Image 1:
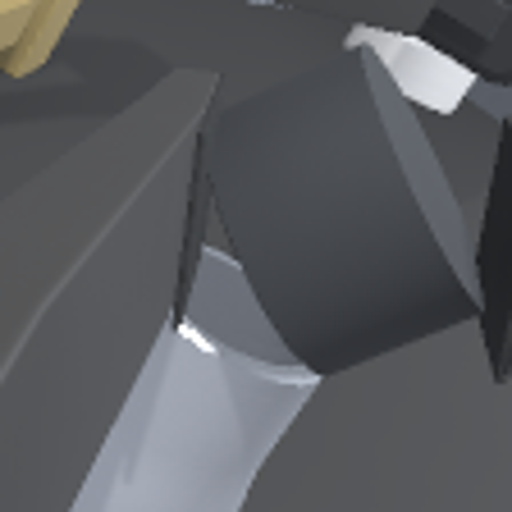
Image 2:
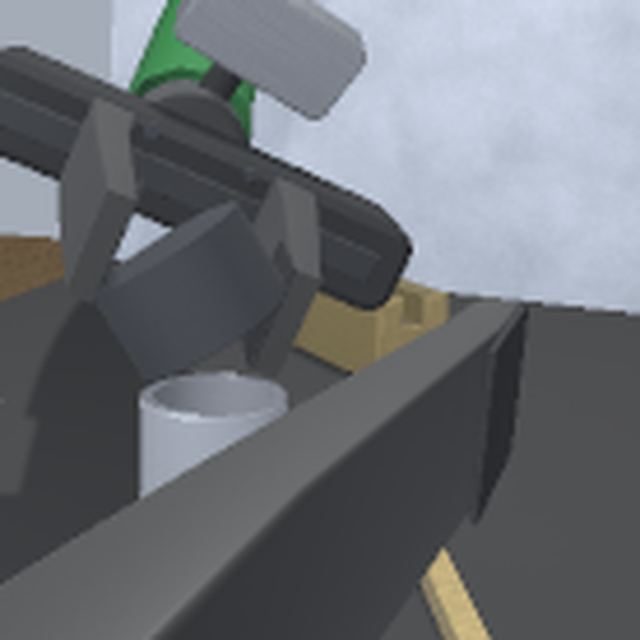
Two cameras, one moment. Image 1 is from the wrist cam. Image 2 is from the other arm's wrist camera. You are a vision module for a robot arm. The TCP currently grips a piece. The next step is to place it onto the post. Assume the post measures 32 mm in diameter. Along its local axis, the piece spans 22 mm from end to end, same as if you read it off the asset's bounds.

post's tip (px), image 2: (214, 393)
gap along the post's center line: 12.1 mm
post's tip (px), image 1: (229, 302)
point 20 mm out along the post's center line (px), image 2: (214, 302)
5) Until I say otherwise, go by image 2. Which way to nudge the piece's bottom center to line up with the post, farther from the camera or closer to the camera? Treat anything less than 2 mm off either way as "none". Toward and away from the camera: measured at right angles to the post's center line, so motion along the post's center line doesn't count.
closer
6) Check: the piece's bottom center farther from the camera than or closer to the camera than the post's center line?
farther
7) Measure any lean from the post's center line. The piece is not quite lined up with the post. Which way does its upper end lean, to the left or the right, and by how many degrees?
To the left, 31°
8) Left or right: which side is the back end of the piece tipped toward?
Left
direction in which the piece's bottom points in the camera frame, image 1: [-0.86, 0.41, 0.30]
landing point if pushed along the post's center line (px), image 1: (222, 316)
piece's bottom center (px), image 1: (270, 244)
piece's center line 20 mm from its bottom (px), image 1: (413, 180)
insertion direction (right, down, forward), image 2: [-0.07, 0.95, 0.30]
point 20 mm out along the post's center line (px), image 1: (307, 184)
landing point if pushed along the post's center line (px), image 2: (215, 386)
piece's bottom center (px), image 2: (215, 332)
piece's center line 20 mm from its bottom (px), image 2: (167, 254)
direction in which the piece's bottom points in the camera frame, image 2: [0.44, 0.81, 0.38]
